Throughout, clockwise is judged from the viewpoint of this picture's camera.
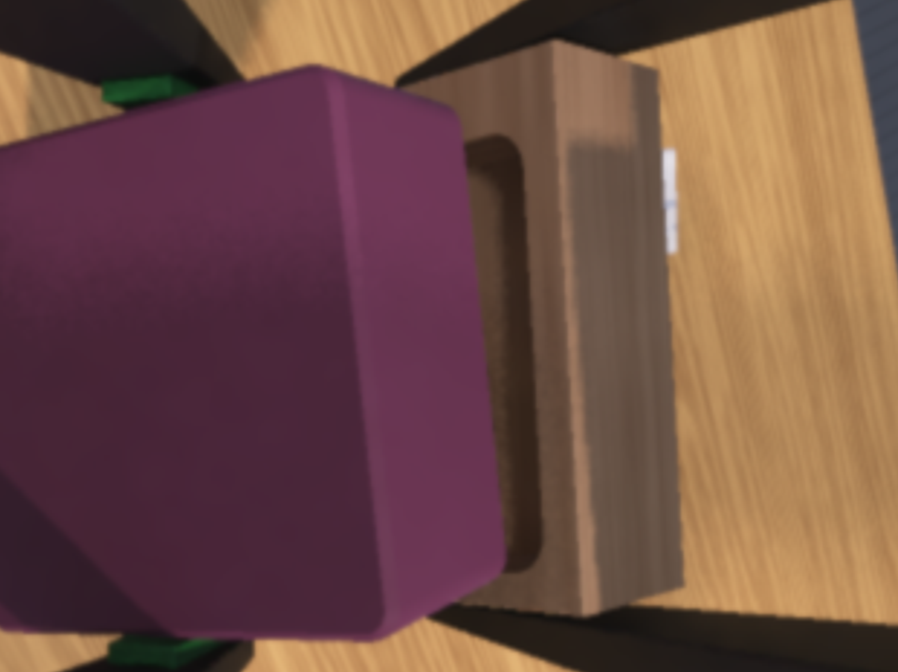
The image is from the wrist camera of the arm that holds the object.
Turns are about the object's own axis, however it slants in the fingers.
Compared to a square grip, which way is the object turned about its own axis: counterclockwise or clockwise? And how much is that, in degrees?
counterclockwise, 5.1 deg

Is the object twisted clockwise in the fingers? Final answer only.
no
